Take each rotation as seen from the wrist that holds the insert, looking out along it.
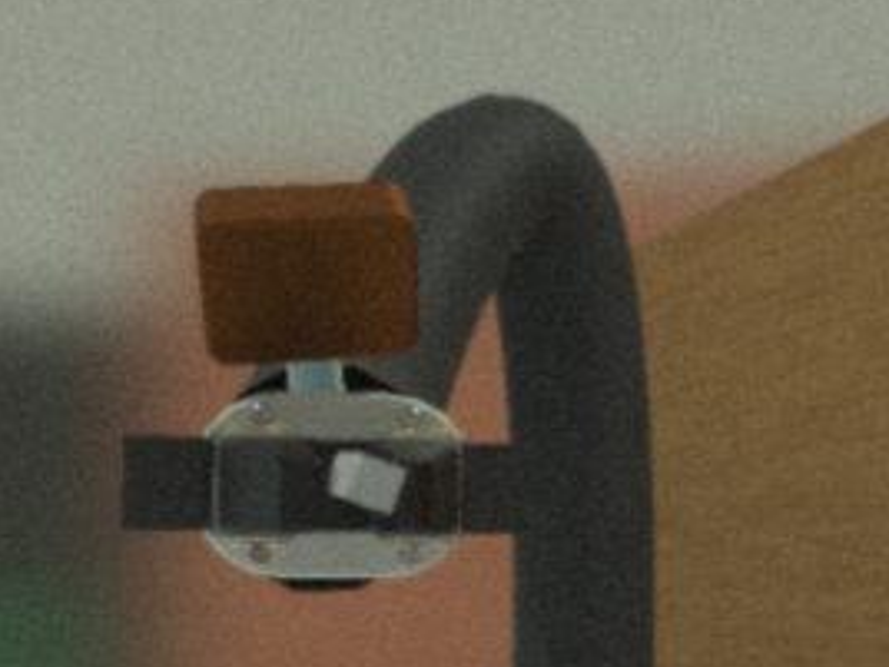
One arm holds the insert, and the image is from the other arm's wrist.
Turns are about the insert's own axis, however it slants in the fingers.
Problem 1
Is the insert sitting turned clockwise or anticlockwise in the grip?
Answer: Anticlockwise
